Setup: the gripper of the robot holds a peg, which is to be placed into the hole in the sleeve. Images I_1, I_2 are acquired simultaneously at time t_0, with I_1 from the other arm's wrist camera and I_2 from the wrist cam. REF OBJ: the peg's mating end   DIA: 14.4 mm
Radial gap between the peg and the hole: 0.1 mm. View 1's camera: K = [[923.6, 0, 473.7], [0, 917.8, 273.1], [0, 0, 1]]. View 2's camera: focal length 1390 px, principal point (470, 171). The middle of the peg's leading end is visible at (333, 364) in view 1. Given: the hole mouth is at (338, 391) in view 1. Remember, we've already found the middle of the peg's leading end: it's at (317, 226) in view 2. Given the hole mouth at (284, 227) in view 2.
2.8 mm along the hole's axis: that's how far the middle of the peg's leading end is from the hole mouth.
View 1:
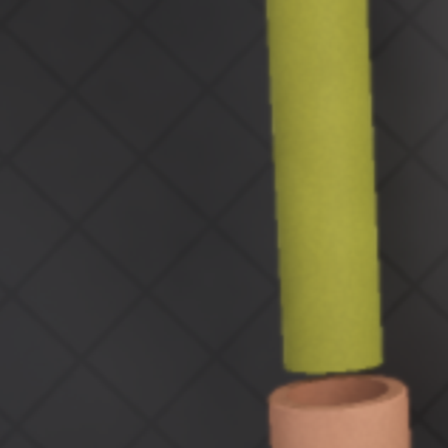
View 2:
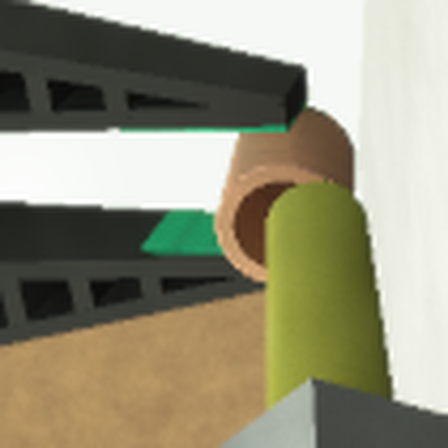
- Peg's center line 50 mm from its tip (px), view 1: (318, 25)
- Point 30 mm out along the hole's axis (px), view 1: (326, 183)
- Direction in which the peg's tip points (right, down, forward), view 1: [0.04, 1.00, 0.06]
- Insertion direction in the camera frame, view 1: [0.03, 0.99, 0.14]
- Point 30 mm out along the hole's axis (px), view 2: (266, 336)
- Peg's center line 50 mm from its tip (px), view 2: (333, 430)
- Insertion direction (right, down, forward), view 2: [-0.05, -0.42, 0.91]
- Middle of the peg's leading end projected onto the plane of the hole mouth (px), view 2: (318, 218)
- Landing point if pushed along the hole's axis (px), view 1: (334, 382)
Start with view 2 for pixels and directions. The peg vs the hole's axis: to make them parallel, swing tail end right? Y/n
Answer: No
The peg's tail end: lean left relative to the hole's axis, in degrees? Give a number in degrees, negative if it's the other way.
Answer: -5
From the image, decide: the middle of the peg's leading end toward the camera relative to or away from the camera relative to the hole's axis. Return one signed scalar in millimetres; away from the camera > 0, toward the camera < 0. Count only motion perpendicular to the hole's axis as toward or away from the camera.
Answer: -2
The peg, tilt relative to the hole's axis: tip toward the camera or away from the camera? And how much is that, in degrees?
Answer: Away, 1°
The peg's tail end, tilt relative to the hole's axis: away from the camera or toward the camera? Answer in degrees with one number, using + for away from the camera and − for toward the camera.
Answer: -1
